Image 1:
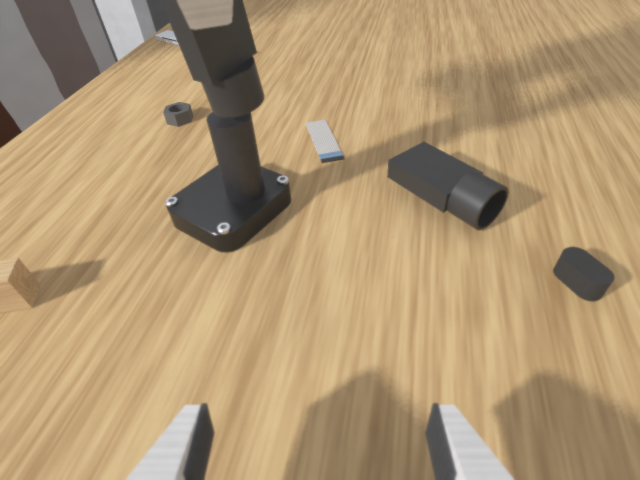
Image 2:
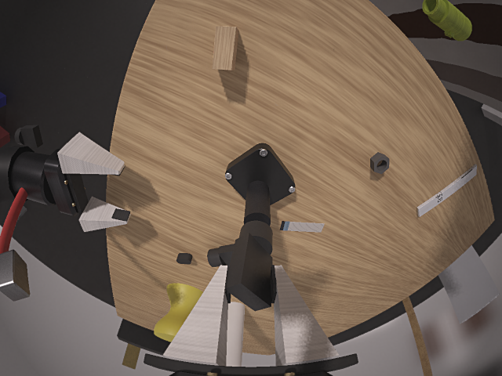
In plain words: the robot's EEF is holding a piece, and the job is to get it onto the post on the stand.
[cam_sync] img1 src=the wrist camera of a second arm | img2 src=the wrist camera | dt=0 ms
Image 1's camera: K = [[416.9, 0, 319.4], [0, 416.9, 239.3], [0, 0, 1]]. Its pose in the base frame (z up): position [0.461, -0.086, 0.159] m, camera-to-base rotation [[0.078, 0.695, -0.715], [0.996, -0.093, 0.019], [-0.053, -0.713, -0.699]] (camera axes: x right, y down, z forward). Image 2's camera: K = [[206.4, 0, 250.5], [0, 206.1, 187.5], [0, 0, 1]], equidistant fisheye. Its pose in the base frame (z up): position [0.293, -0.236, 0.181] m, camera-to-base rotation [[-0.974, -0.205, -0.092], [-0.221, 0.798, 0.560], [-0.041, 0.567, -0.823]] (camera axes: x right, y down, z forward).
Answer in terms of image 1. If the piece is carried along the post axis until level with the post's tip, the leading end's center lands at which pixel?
(240, 114)

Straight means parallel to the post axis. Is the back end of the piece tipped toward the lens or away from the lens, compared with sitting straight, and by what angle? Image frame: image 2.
Toward the lens, 7°

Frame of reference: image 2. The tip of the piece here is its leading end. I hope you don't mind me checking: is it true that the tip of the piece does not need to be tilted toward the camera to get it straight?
No

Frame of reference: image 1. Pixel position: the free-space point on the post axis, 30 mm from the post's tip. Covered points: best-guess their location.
(215, 54)

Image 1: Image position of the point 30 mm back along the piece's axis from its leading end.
(217, 40)

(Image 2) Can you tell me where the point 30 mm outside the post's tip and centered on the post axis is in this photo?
(256, 251)

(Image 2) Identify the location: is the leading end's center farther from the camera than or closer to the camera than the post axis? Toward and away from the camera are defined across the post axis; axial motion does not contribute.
Farther

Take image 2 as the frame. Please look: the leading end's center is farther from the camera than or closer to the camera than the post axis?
Farther

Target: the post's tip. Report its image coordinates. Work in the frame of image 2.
(257, 222)

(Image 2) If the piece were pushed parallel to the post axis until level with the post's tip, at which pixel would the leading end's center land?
(256, 227)

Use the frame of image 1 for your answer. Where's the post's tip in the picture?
(228, 116)

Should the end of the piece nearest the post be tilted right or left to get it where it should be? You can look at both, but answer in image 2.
left

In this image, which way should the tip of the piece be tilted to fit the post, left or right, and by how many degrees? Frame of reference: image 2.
Left, 3 degrees

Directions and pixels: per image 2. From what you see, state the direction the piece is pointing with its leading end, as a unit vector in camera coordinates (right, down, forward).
[0.10, -0.46, 0.88]

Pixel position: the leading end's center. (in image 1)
(238, 102)

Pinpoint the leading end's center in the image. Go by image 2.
(256, 233)

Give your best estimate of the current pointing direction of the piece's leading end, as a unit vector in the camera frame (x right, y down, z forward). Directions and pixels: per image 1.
[0.16, 0.64, 0.75]

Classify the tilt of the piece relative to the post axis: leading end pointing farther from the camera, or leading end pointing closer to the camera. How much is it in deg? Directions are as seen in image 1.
Farther, 4 deg

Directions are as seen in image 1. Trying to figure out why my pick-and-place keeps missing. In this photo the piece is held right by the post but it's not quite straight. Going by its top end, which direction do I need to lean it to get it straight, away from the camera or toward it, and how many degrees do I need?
Away from the camera, 4°

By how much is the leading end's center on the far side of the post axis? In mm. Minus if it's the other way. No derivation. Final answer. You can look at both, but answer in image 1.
0.0

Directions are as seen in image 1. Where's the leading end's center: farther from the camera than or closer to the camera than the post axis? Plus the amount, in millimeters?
0.0 mm

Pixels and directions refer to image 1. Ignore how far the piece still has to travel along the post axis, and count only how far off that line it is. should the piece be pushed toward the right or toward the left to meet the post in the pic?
toward the left

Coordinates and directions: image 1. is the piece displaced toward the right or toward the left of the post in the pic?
toward the right
